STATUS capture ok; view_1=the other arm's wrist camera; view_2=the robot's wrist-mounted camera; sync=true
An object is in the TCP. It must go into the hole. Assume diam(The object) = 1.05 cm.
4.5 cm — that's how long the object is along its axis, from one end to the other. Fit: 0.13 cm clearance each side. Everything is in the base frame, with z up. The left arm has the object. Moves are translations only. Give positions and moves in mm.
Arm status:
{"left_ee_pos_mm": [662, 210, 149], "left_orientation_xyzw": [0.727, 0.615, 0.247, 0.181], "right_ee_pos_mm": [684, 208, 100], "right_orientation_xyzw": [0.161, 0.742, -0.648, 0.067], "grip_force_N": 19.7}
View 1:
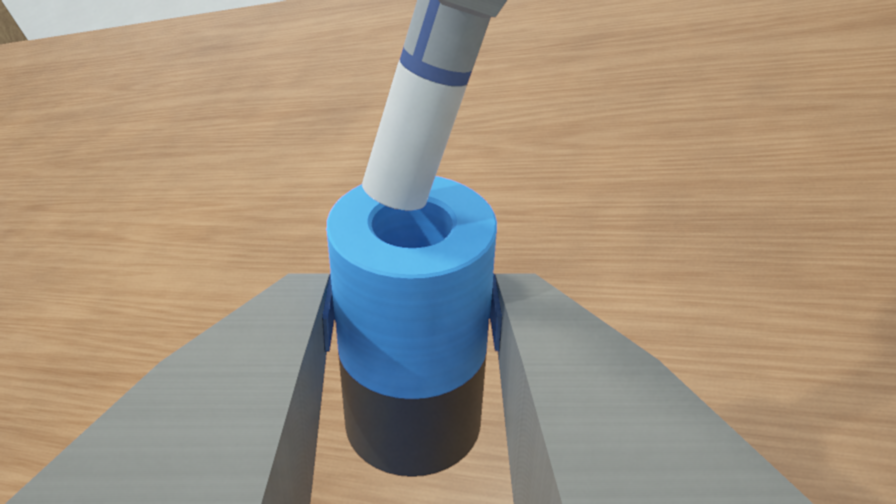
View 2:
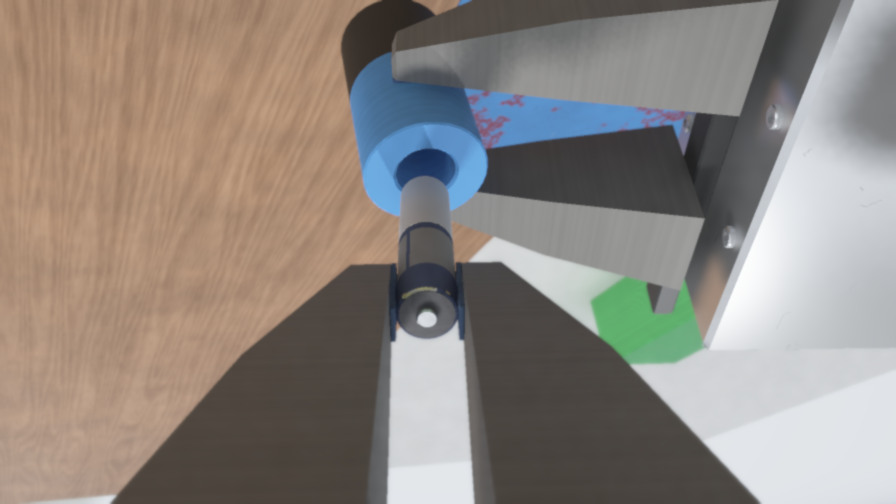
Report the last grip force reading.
19.7 N
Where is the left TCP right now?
[662, 210, 149]
